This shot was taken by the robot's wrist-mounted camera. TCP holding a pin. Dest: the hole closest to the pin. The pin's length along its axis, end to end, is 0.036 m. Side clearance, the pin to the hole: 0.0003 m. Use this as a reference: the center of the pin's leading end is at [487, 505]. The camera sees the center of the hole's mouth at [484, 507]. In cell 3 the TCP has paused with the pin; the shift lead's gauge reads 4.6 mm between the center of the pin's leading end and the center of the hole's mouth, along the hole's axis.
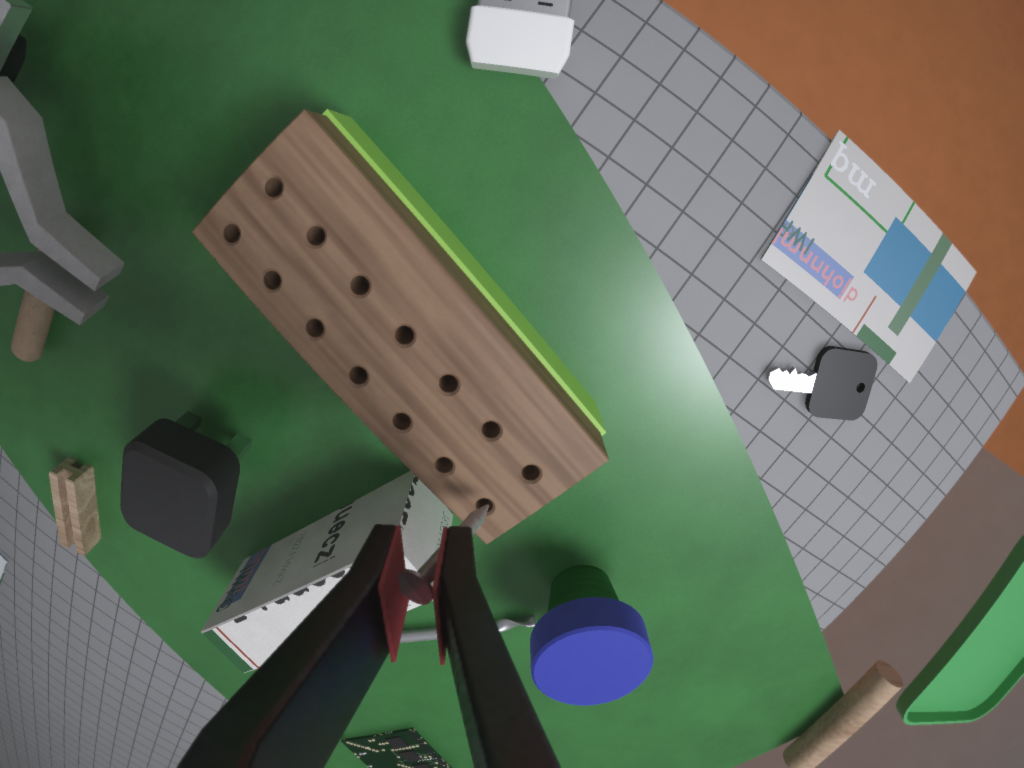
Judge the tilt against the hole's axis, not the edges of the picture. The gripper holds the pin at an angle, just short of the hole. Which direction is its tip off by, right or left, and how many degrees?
Right, 25 degrees
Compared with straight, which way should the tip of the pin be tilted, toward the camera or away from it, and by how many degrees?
Away from the camera, 5°
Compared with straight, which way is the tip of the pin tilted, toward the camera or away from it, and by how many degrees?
Toward the camera, 5°
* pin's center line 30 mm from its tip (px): [428, 572]
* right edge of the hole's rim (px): [492, 507]
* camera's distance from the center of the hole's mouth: 16.1 cm
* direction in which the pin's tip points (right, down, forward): [0.42, -0.36, 0.83]
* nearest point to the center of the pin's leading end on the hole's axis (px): [483, 516]
